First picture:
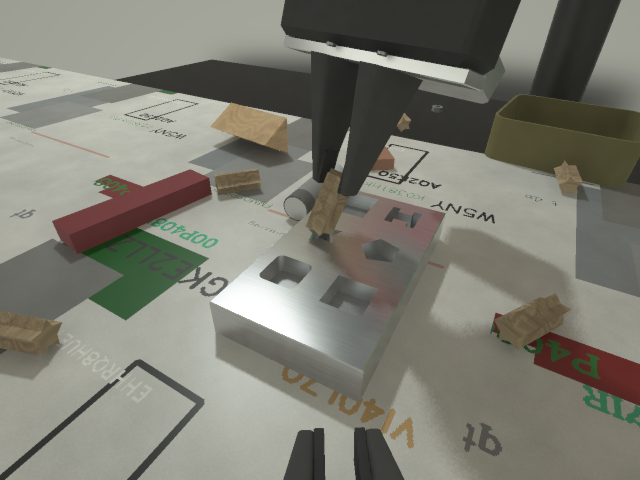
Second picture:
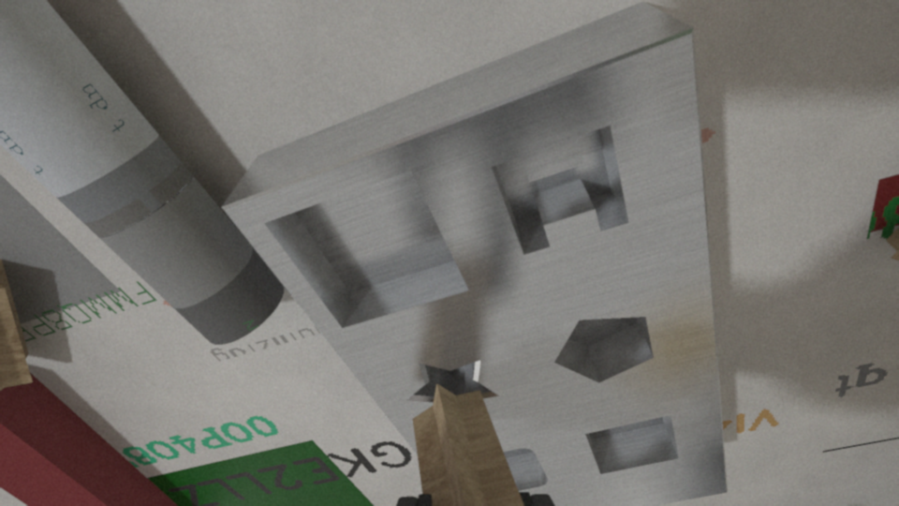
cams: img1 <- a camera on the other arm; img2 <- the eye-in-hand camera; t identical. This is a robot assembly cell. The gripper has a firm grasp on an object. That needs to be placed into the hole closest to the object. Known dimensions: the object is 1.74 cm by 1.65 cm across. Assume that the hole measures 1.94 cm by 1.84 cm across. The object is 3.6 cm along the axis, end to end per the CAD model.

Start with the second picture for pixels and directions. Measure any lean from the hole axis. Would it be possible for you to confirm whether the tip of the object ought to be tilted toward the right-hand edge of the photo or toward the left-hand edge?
It ought to be tilted toward the right-hand edge.
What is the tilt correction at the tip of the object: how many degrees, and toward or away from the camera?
19° toward the camera
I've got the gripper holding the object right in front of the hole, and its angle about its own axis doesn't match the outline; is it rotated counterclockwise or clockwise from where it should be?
It's rotated 20° clockwise from where it should be.
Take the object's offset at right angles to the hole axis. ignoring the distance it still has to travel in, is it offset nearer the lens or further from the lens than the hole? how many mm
further from the lens, 4 mm
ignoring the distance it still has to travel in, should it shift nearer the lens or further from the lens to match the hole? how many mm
nearer the lens, 4 mm
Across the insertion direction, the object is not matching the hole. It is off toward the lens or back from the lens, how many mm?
Back from the lens, 4 mm.
